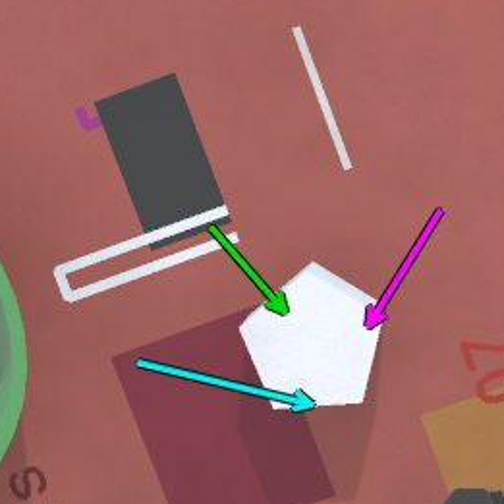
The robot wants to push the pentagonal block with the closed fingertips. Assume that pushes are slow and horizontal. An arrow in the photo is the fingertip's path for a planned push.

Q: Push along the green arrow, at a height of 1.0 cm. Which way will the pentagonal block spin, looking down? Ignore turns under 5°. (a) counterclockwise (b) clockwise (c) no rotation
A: c
